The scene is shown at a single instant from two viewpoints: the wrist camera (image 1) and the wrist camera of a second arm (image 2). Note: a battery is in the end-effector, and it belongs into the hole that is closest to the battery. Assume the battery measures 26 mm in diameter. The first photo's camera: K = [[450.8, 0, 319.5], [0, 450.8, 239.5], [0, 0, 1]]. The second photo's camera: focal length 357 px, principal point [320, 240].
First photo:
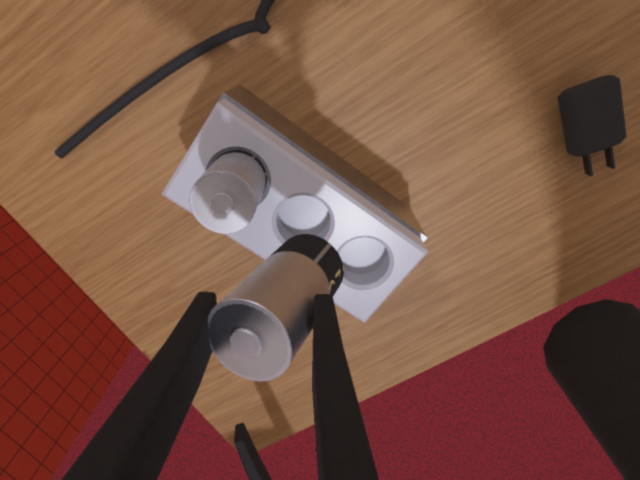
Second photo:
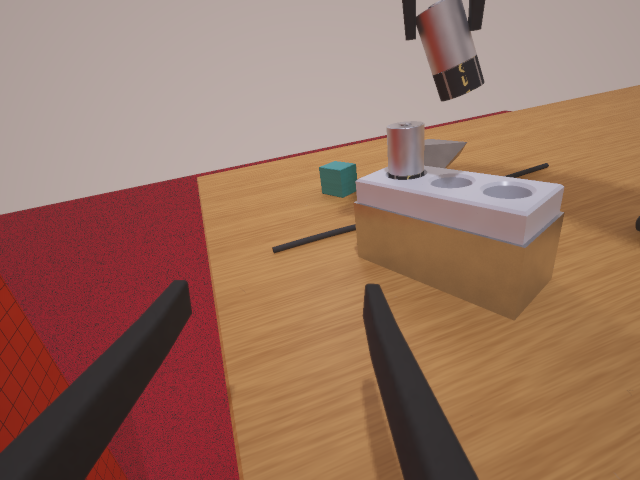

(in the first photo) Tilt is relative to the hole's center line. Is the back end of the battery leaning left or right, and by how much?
Left, 19°
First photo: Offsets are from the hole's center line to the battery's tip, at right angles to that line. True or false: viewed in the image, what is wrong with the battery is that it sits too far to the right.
True
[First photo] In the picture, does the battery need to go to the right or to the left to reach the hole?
It needs to go to the left.
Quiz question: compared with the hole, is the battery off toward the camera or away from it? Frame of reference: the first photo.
Toward it
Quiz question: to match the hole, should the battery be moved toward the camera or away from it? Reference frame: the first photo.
Away from it
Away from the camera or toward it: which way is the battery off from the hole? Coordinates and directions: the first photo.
toward
